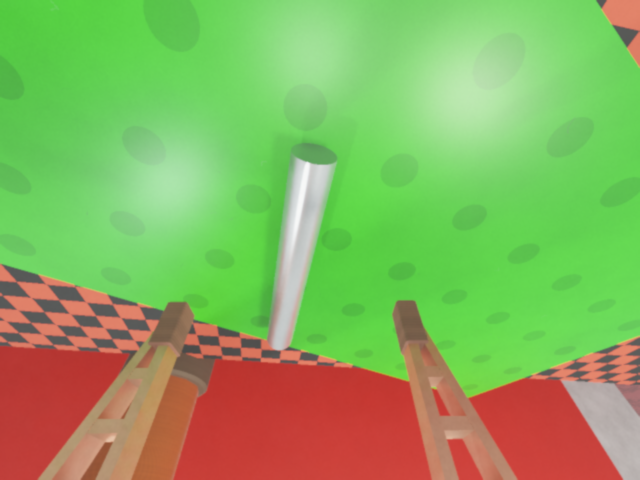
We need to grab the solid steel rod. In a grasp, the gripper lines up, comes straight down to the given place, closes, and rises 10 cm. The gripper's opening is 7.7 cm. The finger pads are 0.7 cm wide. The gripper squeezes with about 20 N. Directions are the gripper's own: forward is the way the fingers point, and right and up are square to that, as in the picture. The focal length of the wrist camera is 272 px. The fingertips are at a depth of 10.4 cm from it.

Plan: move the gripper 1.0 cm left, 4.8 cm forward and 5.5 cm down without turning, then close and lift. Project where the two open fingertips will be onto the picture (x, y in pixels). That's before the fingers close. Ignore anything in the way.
(228, 294) and (347, 293)

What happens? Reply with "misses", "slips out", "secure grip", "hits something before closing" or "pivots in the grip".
misses

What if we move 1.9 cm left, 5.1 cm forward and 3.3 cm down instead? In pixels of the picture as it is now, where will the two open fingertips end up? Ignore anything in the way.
(205, 267) and (334, 266)
